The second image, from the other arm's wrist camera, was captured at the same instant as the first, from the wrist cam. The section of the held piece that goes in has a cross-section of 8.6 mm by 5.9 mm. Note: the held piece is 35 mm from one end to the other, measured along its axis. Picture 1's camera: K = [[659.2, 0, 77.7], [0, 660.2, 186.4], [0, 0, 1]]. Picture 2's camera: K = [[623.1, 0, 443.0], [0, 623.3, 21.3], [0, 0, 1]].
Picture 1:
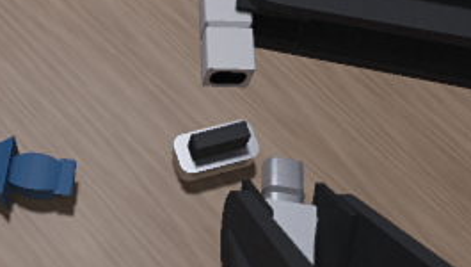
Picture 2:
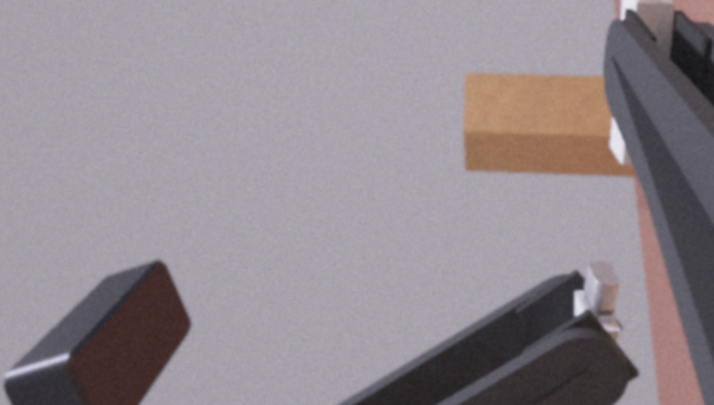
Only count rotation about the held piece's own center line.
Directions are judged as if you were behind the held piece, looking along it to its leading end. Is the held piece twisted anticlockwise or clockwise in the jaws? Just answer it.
Clockwise

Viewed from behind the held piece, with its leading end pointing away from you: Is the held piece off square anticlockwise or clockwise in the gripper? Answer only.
Clockwise

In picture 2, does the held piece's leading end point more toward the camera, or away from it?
Toward

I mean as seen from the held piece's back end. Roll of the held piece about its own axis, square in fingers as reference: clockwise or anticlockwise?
Clockwise

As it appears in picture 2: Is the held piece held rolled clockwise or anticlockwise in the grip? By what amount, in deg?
Anticlockwise, 6°
